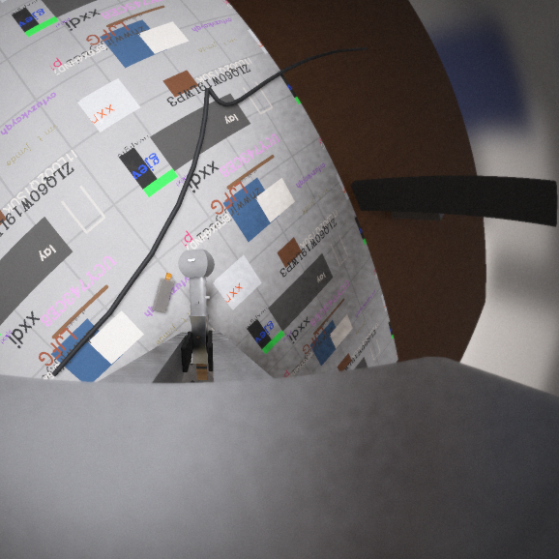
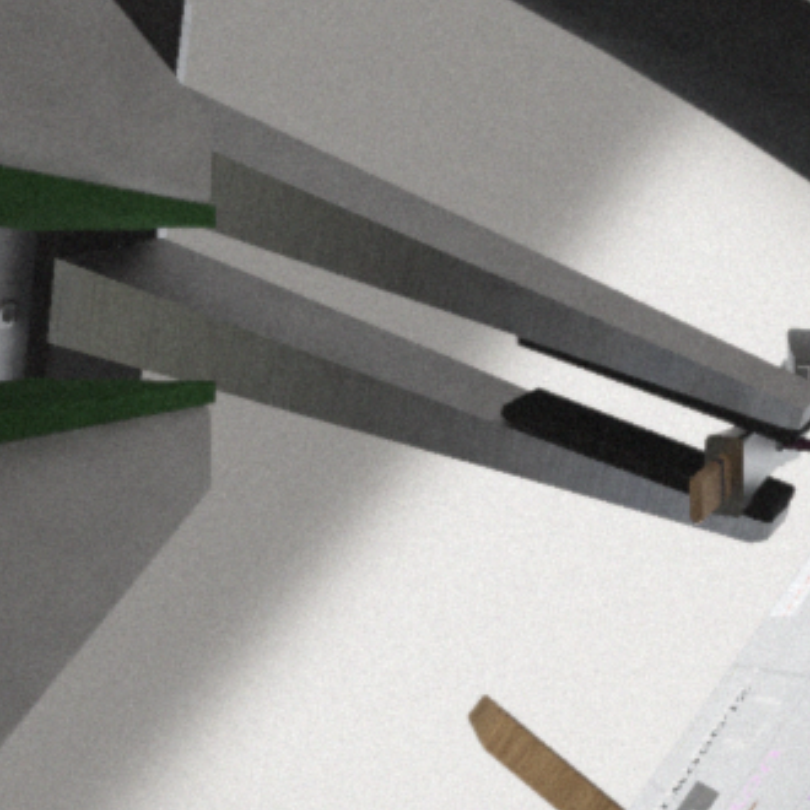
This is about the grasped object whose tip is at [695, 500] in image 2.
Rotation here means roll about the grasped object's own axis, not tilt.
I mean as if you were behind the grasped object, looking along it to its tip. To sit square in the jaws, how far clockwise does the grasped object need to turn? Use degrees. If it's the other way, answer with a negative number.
-14.7
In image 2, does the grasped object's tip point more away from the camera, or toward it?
Toward
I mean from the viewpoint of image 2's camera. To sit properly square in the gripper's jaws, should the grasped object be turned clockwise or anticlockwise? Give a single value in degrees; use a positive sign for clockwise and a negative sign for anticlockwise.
14.7
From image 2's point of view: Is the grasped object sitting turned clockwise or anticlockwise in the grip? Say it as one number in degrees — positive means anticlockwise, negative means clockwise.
14.7
